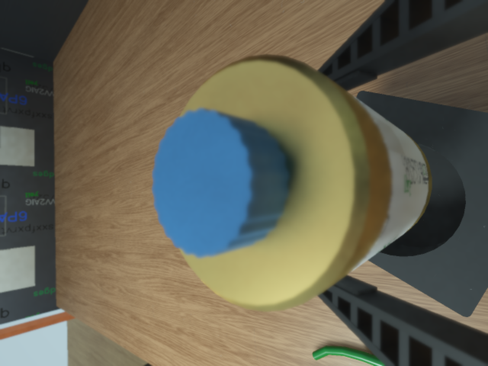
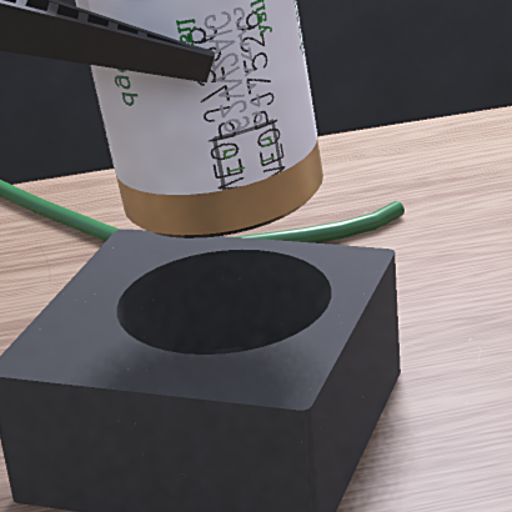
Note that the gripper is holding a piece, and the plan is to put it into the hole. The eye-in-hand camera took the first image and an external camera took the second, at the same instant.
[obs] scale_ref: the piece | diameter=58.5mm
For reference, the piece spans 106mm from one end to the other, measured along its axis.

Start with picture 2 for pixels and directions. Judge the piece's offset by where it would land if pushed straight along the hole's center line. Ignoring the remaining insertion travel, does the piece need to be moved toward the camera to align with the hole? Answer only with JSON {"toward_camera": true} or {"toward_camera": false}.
{"toward_camera": false}
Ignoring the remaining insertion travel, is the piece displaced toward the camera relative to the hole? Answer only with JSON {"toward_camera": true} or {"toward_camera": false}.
{"toward_camera": true}
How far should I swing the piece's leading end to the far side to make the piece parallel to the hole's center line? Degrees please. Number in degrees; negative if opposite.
1
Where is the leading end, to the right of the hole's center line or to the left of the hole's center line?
right
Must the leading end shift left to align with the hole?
yes
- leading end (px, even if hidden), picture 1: [361, 182]
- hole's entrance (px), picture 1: [393, 198]
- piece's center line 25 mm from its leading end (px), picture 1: [342, 182]
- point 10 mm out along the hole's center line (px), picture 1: [387, 198]
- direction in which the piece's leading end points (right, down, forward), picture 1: [0.64, 0.00, 0.77]
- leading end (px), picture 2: [224, 195]
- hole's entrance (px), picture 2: [224, 298]
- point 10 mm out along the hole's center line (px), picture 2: [220, 269]
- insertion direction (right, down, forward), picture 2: [0.07, 0.87, 0.48]
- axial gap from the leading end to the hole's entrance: 38.1 mm
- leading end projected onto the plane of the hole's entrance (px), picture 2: [237, 310]
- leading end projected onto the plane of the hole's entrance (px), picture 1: [386, 184]
